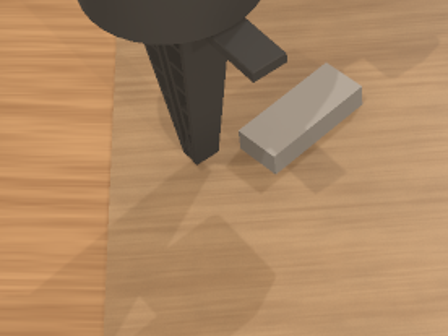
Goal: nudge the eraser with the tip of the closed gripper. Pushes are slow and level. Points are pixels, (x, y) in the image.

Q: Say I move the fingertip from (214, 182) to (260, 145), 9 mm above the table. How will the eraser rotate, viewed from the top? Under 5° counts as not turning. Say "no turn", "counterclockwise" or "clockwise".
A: no turn
